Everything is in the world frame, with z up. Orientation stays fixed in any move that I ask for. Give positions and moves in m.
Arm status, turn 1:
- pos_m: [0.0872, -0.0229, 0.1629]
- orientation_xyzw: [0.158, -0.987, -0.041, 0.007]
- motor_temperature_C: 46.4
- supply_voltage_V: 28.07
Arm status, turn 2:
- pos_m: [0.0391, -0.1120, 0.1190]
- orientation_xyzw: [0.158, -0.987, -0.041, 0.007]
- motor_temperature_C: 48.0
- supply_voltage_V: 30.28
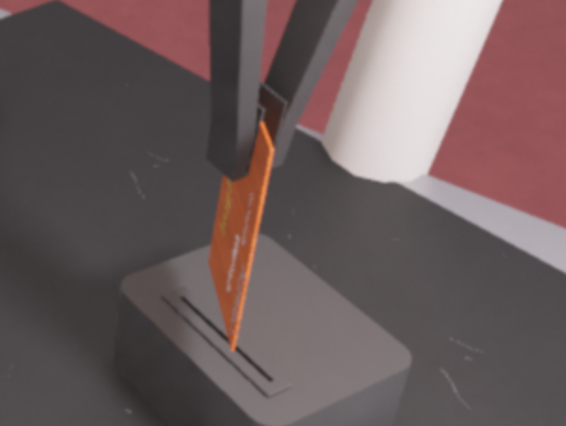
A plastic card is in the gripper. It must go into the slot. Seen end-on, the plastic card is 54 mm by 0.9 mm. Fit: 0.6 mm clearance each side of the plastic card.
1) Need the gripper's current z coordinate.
0.1190
